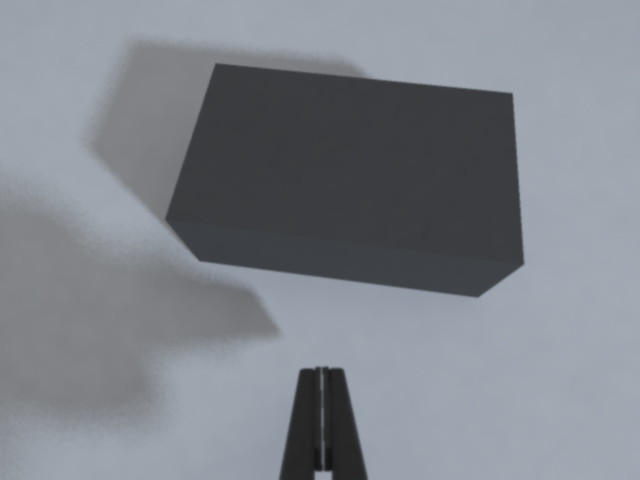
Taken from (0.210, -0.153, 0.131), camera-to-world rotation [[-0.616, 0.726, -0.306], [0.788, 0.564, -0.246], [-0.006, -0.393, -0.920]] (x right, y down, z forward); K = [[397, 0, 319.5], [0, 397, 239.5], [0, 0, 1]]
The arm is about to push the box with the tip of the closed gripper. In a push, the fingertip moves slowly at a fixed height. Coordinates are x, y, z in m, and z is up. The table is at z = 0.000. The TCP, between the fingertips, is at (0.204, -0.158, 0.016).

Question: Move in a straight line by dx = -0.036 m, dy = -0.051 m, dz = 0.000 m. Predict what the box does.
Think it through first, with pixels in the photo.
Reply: The push goes from (321, 377) to (267, 188).
In the photo, it goes mostly up.
The center of mass is at (347, 181).
The push's line passes left of the center of mass.
Pushing up, left of the center of mass, turns it clockwise.
Answer: It slides, and turns clockwise by about 25° (seen from above).

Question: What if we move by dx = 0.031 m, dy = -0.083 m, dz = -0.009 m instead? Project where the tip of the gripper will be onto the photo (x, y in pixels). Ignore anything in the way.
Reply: (59, 291)

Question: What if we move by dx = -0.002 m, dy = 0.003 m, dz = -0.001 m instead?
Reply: (335, 379)

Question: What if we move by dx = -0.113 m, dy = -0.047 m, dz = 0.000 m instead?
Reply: (404, 59)
